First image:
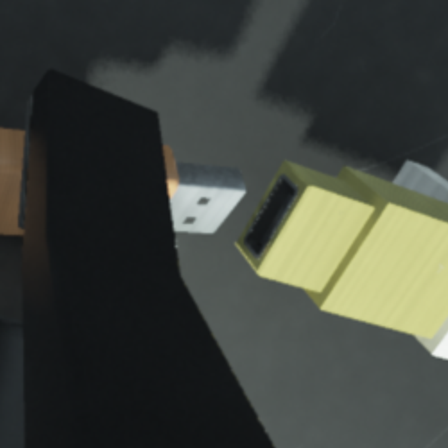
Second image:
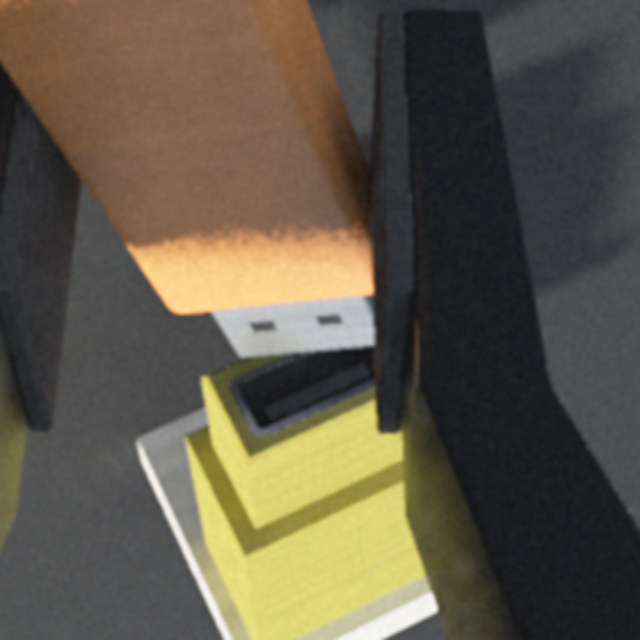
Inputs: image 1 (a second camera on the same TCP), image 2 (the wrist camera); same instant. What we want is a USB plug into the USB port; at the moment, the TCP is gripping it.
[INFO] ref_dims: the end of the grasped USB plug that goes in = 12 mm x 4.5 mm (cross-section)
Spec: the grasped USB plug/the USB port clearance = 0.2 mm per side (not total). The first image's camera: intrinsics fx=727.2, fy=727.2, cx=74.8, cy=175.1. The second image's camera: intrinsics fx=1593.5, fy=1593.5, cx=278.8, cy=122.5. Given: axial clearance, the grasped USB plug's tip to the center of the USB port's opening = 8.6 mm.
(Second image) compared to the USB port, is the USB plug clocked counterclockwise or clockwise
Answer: clockwise
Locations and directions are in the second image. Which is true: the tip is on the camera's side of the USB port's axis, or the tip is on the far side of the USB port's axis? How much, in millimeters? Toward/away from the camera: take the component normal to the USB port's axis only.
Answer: 0 mm
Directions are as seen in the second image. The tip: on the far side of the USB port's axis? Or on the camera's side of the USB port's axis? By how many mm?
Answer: 0 mm
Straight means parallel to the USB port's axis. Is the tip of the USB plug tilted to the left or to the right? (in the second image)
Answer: The tip is tilted to the right.
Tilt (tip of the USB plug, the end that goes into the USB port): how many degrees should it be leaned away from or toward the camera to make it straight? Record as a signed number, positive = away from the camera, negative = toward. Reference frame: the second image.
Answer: -5.5°
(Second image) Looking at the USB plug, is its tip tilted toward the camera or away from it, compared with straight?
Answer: away
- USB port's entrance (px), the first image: (270, 216)
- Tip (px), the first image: (226, 201)
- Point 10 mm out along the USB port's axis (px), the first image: (218, 200)
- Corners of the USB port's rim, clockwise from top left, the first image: (282, 176), (296, 191), (257, 256), (245, 240)
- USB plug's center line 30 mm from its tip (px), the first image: (41, 186)
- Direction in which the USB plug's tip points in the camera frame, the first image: [0.96, 0.08, 0.28]
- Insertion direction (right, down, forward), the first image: [0.90, 0.27, 0.35]
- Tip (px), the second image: (311, 326)
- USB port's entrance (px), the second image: (312, 378)
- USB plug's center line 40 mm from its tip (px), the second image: (171, 58)
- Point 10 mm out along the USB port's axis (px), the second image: (308, 318)
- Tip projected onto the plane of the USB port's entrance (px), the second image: (314, 377)
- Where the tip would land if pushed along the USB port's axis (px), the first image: (270, 215)
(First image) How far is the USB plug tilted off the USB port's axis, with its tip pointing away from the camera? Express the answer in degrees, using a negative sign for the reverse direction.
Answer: -3.6
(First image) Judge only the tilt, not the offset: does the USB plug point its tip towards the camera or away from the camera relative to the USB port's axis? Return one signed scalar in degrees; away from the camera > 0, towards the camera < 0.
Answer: -3.6
